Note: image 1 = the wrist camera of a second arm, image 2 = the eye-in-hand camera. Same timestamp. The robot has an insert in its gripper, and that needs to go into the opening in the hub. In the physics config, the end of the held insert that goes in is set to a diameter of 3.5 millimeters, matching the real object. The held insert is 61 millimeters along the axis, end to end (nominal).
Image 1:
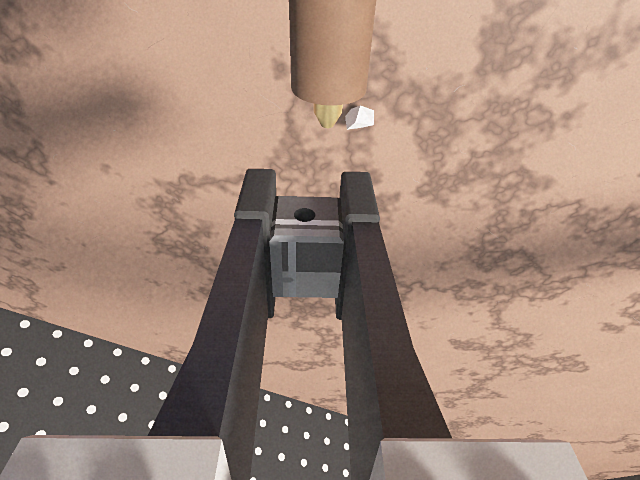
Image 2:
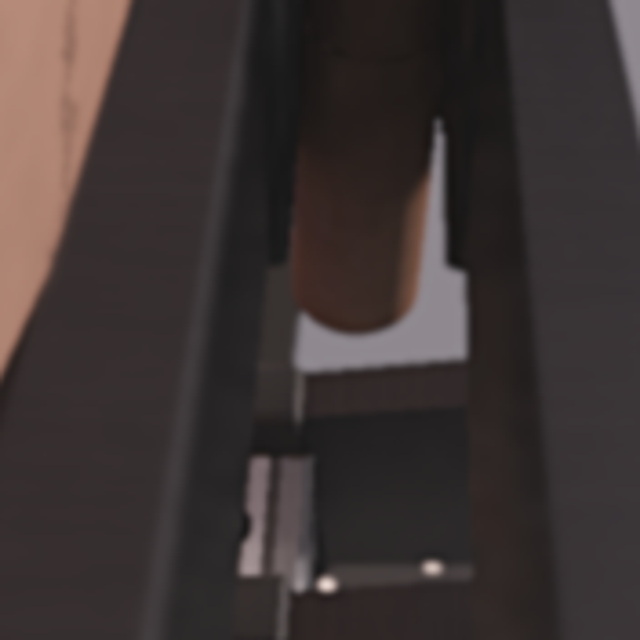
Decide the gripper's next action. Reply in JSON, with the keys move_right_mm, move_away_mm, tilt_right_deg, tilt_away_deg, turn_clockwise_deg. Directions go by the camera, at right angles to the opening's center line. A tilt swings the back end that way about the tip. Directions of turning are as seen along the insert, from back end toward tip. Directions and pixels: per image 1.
{"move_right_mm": -2.9, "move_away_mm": 9.5, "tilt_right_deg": 1, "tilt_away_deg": 2, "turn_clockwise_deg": 0}
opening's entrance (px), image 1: [304, 214]
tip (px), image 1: [327, 125]
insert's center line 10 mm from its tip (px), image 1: [330, 41]
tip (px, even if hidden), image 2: [352, 325]
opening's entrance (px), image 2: [228, 526]
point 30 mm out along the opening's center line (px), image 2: [210, 289]
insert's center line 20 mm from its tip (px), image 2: [366, 133]
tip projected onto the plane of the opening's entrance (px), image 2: [348, 497]
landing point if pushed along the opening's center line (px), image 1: [319, 252]
